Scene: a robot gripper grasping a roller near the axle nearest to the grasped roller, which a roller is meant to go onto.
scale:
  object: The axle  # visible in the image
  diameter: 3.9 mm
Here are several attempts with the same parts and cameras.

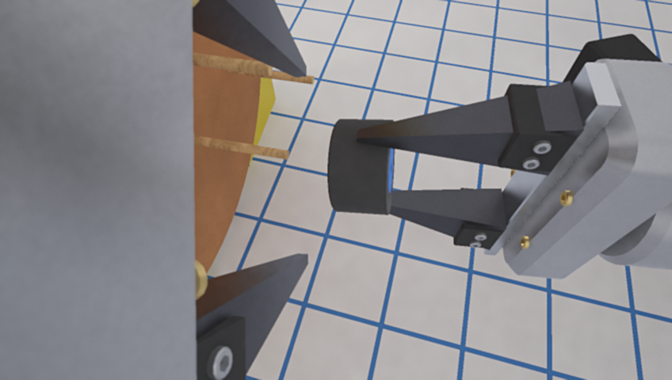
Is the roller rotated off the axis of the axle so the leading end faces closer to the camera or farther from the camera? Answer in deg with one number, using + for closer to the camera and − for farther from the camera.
-4.7

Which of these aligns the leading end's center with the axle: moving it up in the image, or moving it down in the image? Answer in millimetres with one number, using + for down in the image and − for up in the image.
-1

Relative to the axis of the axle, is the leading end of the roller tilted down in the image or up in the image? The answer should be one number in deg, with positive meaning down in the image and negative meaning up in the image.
6.8

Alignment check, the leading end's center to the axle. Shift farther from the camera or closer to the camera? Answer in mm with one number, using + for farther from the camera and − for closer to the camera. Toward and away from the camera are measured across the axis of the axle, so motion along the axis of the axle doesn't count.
1
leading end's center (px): (337, 165)
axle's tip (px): (287, 155)
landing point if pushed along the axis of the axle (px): (286, 157)
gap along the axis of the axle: 21 mm

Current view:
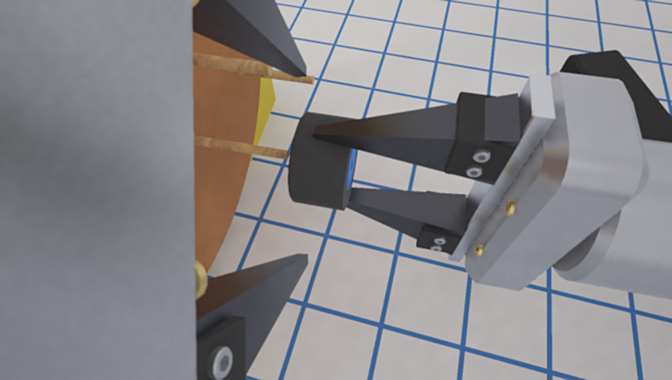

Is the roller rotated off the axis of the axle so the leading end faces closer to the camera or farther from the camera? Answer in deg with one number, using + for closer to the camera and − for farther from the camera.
0.0

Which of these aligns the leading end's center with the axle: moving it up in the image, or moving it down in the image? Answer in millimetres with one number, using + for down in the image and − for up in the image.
0

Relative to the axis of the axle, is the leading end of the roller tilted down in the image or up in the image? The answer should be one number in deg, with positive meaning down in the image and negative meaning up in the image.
0.0

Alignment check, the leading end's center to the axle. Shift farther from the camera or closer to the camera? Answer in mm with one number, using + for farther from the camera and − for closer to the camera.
0
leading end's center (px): (300, 157)
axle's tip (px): (287, 155)
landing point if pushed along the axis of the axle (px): (287, 155)
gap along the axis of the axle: 5 mm

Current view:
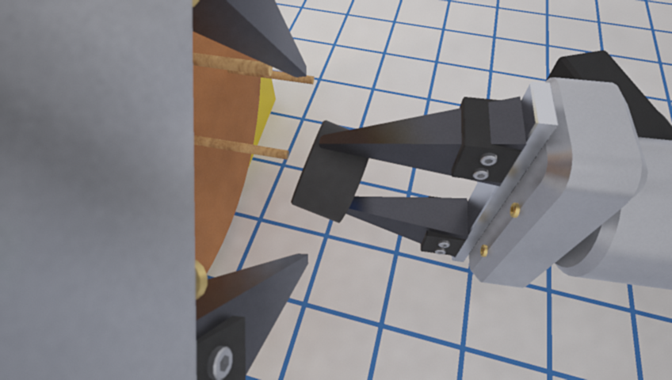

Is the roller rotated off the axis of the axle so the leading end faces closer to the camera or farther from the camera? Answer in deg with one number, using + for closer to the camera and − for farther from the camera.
10.1

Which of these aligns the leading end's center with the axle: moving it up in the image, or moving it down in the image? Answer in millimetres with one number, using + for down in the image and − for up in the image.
-1

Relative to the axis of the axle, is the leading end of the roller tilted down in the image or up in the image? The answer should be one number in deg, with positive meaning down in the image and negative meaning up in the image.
-12.8

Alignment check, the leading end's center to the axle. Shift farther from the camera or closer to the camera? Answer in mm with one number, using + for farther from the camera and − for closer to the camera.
-1
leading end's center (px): (307, 161)
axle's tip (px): (287, 155)
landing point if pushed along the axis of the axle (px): (287, 158)
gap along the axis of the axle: 8 mm

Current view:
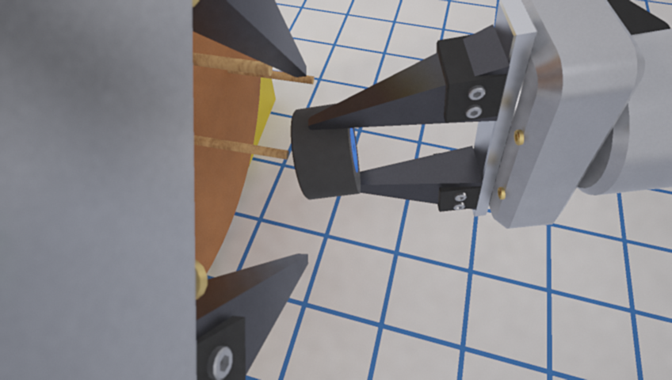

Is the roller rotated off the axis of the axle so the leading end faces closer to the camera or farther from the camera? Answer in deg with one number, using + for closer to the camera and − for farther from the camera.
0.0

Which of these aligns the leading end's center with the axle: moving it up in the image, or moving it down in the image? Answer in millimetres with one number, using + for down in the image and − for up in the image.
1

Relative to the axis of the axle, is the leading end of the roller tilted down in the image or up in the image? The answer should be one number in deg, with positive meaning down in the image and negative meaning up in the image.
16.5

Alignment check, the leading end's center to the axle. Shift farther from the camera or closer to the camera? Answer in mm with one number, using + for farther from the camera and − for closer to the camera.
-1
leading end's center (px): (302, 155)
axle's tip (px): (287, 155)
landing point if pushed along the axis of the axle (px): (288, 152)
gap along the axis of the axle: 6 mm

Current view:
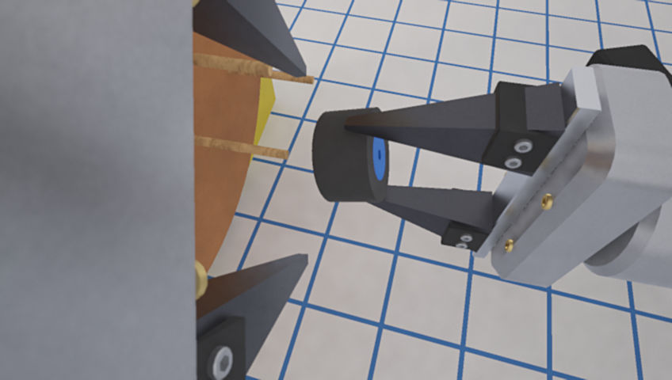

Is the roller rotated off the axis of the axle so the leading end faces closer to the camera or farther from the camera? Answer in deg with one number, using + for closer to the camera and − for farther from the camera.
-12.4

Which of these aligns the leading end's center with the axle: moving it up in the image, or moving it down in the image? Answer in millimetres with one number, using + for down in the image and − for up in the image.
2

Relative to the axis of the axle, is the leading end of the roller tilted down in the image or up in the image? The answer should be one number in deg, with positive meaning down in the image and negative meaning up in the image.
10.8

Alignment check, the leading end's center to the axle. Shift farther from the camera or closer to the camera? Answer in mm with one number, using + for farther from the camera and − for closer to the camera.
-3
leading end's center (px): (328, 157)
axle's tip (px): (287, 155)
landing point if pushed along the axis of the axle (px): (290, 150)
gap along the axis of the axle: 16 mm
